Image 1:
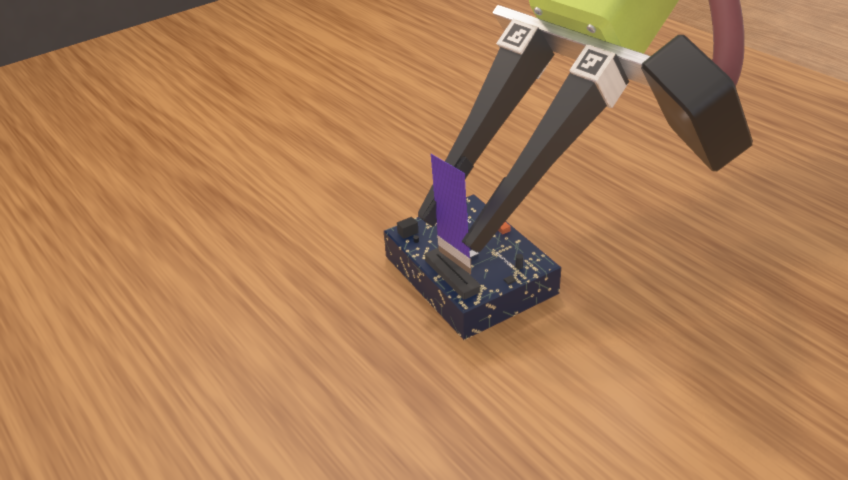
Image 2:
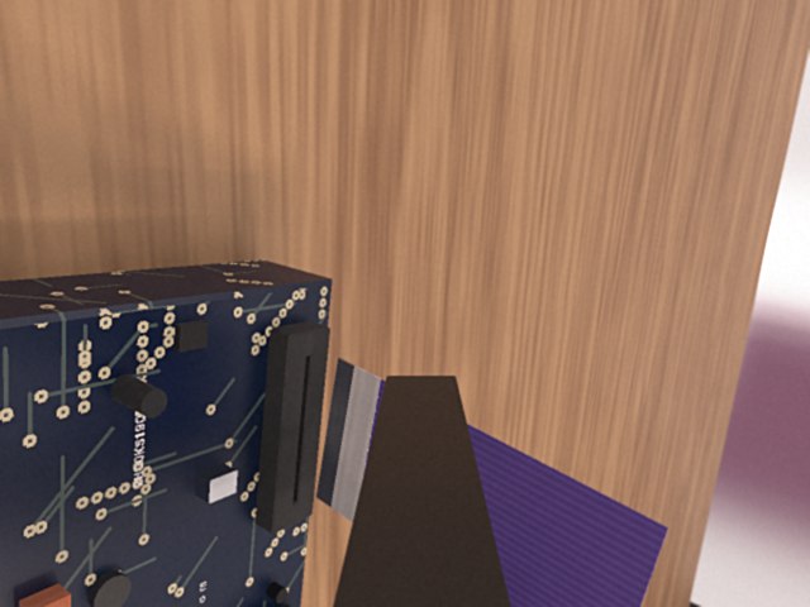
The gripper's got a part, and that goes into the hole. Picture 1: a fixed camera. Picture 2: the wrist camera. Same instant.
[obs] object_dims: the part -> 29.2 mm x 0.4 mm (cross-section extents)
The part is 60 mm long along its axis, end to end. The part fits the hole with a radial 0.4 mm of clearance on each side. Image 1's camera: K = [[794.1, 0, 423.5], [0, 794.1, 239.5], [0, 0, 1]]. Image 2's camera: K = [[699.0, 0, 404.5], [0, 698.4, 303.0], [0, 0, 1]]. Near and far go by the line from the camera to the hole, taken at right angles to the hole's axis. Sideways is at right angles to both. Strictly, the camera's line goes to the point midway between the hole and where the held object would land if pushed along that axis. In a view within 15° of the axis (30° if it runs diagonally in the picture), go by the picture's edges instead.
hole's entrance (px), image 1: (451, 268)
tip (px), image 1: (454, 262)
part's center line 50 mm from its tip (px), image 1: (448, 180)
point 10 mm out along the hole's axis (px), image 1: (451, 254)
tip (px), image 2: (327, 429)
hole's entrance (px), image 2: (302, 431)
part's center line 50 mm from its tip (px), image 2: (573, 578)
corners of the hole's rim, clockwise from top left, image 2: (307, 357), (311, 356), (298, 501), (293, 503)
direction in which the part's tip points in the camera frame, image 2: [-0.77, -0.33, 0.55]
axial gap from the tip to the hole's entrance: 6.3 mm
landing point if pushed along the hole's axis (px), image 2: (302, 418)
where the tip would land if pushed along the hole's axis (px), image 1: (454, 271)

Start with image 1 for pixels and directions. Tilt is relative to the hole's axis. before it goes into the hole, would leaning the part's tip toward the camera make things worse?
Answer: yes

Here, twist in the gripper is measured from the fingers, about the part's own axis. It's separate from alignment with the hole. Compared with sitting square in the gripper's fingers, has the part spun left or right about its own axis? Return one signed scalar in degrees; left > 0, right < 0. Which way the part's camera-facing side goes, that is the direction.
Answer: 10.0

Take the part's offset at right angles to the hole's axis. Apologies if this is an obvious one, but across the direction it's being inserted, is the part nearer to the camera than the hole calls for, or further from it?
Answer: nearer

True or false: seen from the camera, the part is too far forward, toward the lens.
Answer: True

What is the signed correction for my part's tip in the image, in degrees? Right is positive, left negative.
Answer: -2.2°

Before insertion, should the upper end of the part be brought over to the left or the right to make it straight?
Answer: right

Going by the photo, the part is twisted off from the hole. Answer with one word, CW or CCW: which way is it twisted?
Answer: CCW

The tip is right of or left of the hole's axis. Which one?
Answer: right

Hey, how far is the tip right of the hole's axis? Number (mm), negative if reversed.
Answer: 1.6
